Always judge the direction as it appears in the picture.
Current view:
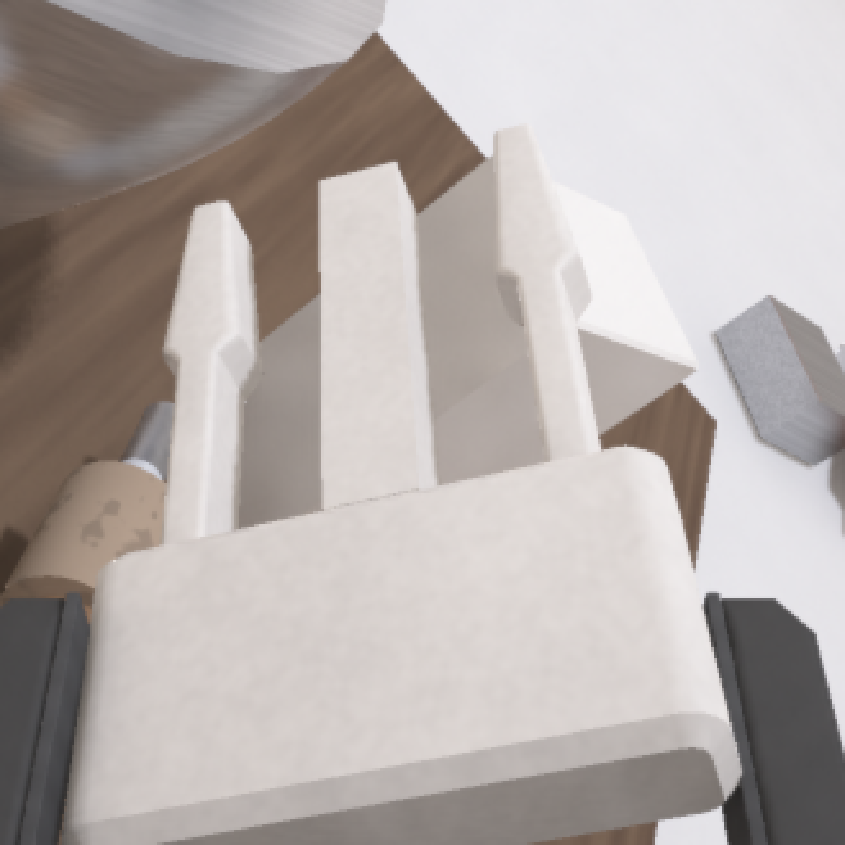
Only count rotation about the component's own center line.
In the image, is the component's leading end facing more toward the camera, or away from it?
away
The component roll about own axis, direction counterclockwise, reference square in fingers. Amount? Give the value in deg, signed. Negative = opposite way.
16
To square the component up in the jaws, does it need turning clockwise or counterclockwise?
clockwise
